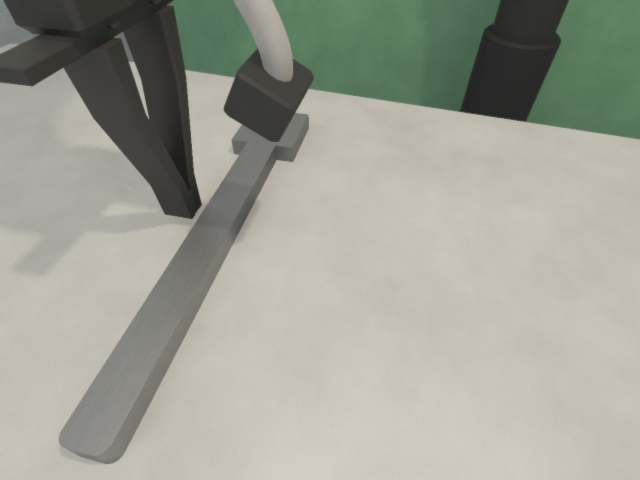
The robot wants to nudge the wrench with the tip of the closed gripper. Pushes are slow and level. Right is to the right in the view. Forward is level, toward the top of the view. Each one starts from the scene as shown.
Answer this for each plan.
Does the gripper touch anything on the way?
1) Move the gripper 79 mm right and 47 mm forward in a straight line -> Yes.
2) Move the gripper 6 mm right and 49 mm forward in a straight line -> No.
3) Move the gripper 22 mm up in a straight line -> No.
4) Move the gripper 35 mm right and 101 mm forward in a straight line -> Yes.
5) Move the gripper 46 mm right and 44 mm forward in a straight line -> Yes.
